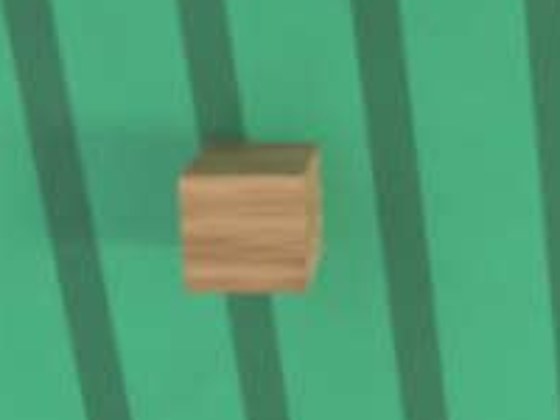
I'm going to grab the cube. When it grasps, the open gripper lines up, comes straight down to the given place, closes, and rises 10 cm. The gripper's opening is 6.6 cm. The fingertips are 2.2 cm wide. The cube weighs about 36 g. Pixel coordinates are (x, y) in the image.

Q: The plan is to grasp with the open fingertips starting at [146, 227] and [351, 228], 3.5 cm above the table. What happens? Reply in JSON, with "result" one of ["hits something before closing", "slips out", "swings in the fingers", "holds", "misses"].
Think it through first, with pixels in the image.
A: Way in: clear.
The fingers overlap it by 0.5 cm from their tips.
Width at the pads: 3.8 cm
Once gripped, the pads press on it head-on.
Weight: about 36 g
Center of mass: [254, 215], 0.1 cm horizontally from the middle of where it's gripped
The pads can hold that.
Answer: {"result": "holds"}
